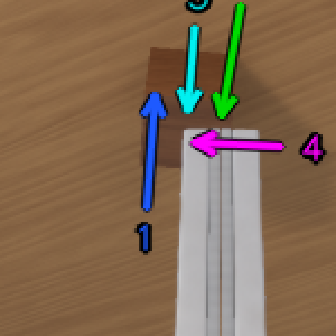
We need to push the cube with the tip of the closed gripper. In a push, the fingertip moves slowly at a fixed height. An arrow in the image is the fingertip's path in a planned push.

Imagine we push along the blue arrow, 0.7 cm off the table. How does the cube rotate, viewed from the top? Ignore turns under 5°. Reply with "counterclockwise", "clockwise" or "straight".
clockwise
